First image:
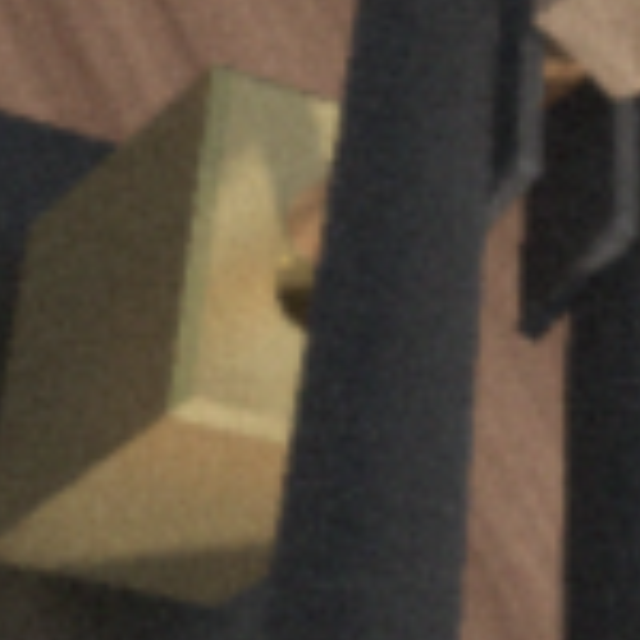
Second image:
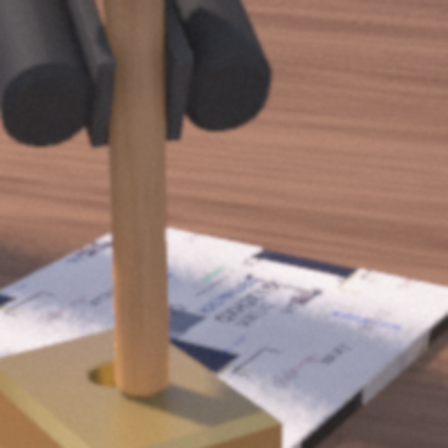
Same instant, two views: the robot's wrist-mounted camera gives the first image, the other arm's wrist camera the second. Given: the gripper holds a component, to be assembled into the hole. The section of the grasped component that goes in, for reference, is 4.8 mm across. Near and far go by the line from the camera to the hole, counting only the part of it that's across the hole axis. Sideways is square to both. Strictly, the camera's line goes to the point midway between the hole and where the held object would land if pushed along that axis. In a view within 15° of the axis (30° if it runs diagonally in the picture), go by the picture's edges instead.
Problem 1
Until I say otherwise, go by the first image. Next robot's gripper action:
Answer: Shift the component 3.1 mm down in the image and 2.8 mm closer to the camera. Then guide it straight in.

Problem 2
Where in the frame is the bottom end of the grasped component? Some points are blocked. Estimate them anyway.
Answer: (316,229)

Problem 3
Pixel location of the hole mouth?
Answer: (313,291)

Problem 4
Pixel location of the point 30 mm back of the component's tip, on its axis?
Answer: (559,44)

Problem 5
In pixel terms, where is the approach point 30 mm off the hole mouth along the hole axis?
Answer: (558,111)

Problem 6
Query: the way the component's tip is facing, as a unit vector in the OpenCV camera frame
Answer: [-0.56, 0.47, 0.69]

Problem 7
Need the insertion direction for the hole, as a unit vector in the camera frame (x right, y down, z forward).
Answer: [-0.55, 0.47, 0.69]

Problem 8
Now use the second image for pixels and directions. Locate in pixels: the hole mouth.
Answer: (116,373)

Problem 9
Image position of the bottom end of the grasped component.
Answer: (143,388)

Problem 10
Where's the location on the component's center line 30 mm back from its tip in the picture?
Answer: (134,54)

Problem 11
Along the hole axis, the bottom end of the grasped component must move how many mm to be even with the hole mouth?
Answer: 0.2 mm

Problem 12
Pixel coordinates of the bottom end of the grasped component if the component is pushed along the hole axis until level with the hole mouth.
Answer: (143,389)

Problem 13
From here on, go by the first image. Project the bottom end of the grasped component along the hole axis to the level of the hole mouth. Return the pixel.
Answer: (314,229)

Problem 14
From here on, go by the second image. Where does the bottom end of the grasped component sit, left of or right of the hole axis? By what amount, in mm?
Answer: right, 2.3 mm

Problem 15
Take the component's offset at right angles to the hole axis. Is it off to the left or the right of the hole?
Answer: right
